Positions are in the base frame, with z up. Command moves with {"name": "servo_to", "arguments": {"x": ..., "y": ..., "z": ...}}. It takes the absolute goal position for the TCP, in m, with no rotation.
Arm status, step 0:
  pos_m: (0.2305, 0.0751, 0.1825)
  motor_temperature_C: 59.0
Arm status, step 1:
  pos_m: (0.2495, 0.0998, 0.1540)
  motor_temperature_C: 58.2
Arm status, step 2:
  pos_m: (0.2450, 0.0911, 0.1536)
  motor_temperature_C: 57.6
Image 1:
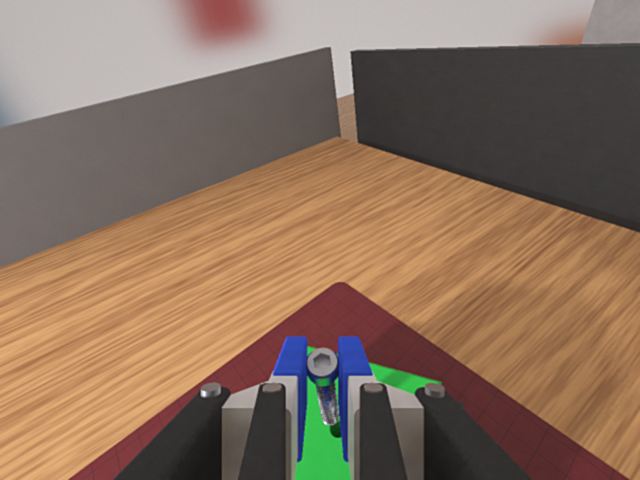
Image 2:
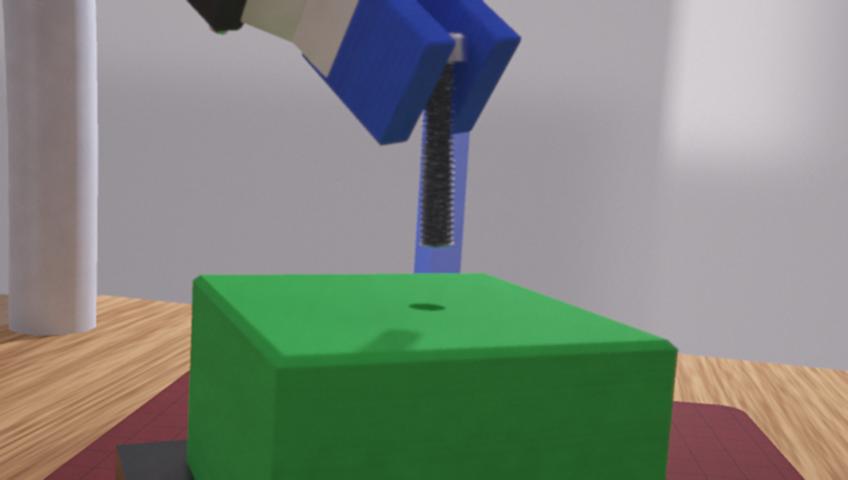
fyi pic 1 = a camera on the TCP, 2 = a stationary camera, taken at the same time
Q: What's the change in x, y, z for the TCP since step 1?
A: (-0.0045, -0.0087, -0.0004)
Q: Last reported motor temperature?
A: 57.6 C
